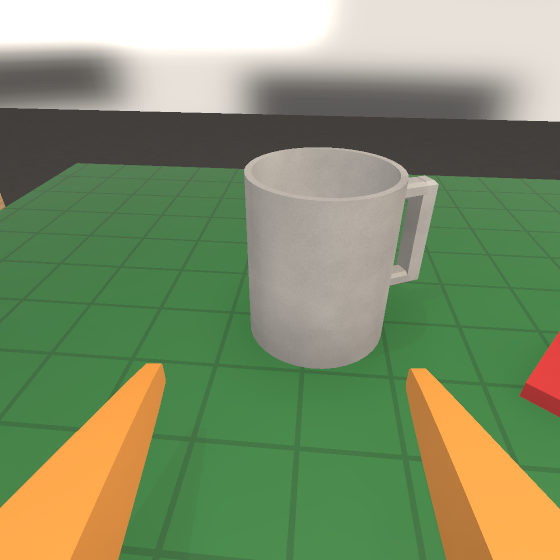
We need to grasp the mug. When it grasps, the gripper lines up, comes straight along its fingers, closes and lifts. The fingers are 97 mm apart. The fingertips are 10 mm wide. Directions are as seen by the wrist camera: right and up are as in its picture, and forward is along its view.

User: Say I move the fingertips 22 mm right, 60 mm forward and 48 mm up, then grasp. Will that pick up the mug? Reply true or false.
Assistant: true

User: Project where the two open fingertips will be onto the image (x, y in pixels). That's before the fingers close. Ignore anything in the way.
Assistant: [235, 260] and [413, 262]

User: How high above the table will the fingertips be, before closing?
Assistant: 48 mm

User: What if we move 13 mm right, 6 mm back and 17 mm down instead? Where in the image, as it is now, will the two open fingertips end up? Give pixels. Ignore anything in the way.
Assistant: [194, 418] and [446, 423]

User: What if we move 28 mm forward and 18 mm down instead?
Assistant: [180, 396] and [389, 401]
